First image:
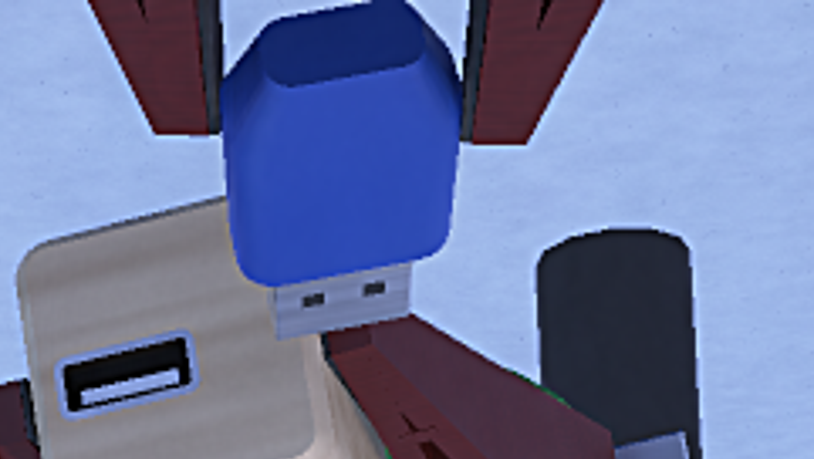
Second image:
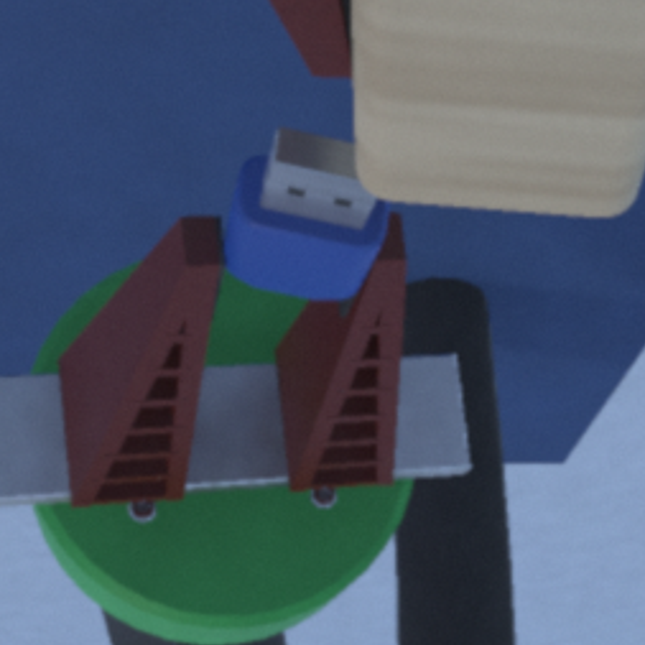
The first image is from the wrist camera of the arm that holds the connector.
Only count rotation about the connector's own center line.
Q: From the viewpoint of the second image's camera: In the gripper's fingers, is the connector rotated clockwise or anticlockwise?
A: Clockwise
